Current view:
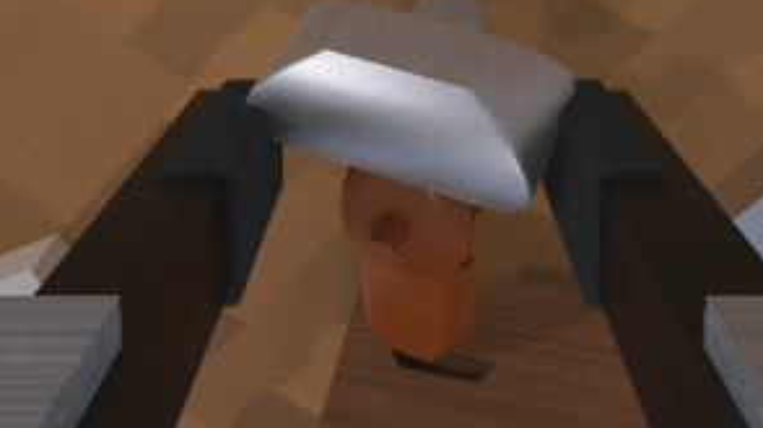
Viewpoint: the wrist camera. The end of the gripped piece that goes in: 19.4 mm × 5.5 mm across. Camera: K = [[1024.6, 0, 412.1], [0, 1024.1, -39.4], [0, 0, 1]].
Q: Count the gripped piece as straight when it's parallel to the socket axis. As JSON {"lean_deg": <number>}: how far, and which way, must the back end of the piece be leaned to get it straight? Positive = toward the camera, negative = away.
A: {"lean_deg": -11.5}
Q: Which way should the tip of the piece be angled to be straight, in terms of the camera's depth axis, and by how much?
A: Toward the camera, 11.5°
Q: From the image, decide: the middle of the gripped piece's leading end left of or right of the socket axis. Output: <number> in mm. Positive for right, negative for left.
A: -5
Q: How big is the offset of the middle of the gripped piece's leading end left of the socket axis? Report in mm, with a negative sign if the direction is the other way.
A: +5
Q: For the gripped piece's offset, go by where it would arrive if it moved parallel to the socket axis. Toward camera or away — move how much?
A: 2 mm away from the camera.
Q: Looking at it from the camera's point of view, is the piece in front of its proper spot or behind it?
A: front
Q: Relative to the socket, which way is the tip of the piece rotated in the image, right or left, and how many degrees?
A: Right, 3.9 degrees
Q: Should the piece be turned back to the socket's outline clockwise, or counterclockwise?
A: counterclockwise
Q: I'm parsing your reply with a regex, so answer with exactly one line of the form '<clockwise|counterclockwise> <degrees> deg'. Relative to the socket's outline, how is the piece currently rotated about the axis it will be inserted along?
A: clockwise 11.9 deg
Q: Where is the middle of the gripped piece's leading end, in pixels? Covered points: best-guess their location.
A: (411, 346)
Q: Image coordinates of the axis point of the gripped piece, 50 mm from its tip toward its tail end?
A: (411, 139)
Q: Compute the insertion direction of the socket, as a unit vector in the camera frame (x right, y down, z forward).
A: [-0.09, 0.90, 0.44]
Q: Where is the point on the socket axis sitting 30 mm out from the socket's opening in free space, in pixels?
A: (460, 223)
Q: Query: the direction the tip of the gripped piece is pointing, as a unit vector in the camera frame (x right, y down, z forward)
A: [0.00, 0.80, 0.60]
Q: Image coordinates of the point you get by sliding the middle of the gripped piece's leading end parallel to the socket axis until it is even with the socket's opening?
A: (409, 364)
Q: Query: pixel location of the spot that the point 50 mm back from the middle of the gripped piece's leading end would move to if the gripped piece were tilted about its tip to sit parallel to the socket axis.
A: (443, 97)
